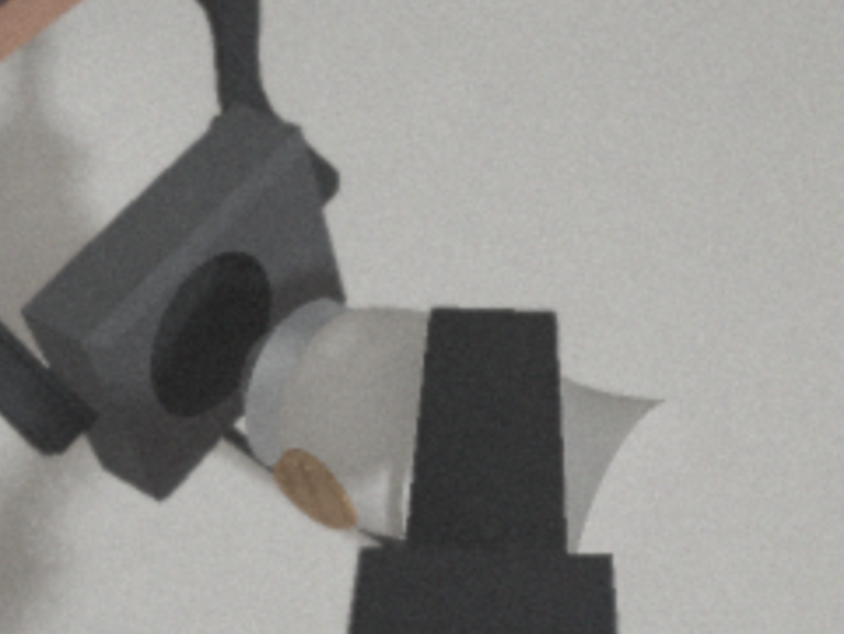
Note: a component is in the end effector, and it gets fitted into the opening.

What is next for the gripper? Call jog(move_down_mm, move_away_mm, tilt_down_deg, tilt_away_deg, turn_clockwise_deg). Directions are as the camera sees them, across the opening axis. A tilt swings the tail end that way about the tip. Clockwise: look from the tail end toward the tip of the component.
jog(-1.2, -1.8, 4, 2, 0)
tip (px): (267, 370)
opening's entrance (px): (213, 335)
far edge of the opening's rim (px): (256, 356)
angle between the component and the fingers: 58 degrees
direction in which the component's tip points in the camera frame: [-0.83, -0.33, 0.45]
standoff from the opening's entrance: 10.7 mm
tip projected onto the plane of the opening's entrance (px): (215, 345)
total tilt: 4 degrees
